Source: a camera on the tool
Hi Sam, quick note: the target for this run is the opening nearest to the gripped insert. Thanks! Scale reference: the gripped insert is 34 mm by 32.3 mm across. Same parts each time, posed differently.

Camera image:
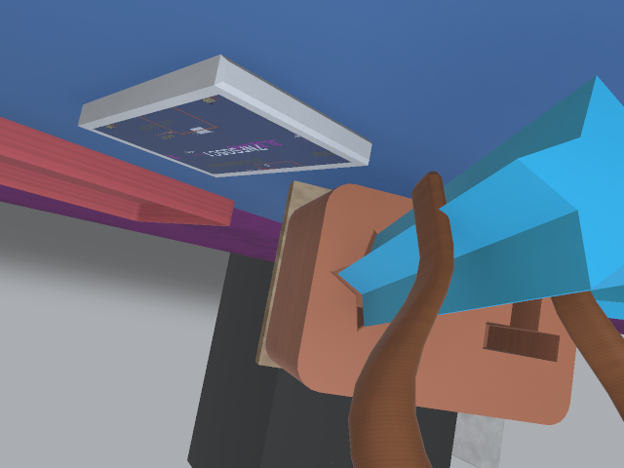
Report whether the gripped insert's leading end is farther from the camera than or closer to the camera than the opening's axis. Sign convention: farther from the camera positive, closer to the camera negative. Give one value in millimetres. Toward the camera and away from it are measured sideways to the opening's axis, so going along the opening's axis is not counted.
0
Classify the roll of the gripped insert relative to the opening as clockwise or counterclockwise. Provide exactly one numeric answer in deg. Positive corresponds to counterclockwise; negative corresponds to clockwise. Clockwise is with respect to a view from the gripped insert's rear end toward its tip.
0
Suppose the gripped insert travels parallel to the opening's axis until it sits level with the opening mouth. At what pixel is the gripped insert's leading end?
x=381, y=282

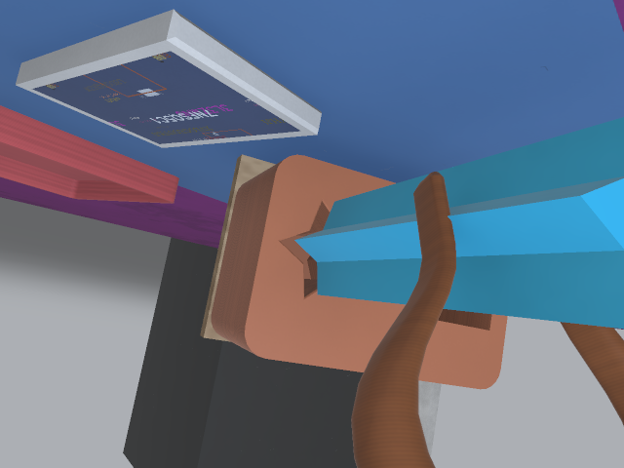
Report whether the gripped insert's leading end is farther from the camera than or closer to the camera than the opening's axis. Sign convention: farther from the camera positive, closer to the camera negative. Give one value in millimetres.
0
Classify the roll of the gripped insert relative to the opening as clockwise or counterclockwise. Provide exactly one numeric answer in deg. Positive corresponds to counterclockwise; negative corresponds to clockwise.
0
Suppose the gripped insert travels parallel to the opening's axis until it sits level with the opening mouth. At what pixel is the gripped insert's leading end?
x=328, y=251

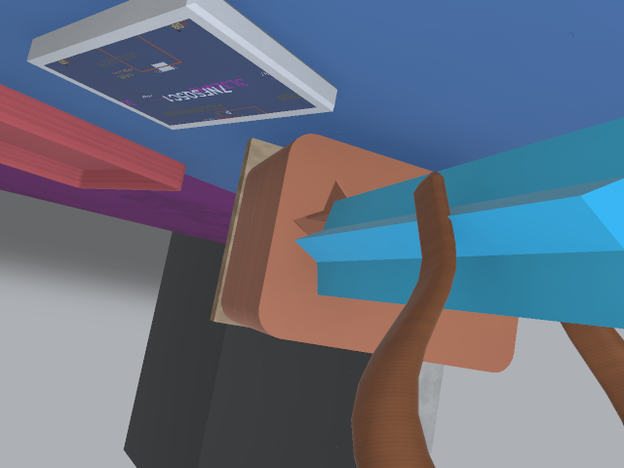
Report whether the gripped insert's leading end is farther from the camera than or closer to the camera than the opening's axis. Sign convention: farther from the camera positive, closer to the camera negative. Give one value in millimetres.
-5
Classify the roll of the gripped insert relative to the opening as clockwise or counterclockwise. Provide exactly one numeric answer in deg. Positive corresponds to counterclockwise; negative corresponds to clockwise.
0
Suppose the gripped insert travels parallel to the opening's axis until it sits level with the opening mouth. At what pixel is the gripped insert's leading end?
x=332, y=251

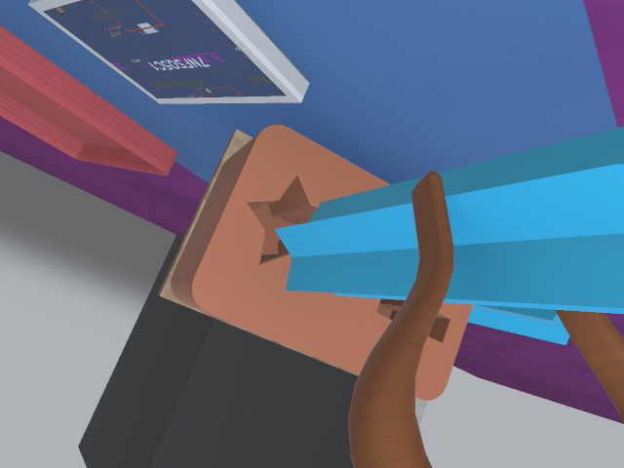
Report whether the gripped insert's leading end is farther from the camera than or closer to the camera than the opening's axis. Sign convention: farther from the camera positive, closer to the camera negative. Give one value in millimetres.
1
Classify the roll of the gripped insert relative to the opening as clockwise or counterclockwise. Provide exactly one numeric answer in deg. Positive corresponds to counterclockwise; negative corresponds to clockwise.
-1
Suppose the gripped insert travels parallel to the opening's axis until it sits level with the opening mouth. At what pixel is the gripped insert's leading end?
x=299, y=253

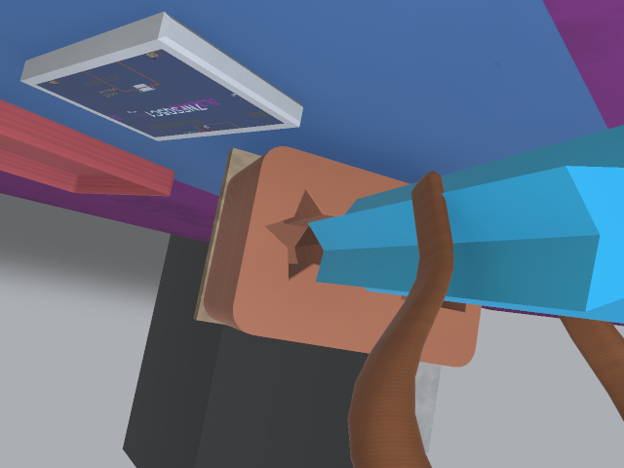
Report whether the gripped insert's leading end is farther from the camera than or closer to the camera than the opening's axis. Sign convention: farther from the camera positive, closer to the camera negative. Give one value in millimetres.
4
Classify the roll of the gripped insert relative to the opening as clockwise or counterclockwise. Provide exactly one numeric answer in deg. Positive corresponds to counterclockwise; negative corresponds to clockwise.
-17
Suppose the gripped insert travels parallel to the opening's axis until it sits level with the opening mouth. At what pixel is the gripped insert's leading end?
x=321, y=249

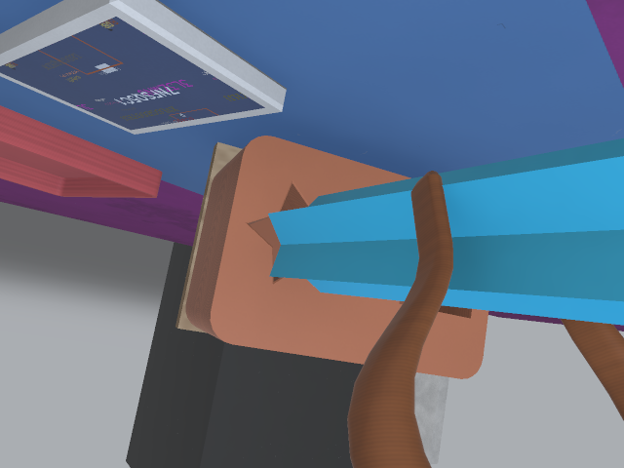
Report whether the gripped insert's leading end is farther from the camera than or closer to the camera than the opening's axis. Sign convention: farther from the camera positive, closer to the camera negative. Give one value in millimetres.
-2
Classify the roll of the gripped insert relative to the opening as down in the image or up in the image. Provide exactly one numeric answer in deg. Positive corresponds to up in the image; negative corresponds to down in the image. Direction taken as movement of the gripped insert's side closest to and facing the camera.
23
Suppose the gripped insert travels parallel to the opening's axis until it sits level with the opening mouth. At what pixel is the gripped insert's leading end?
x=296, y=246
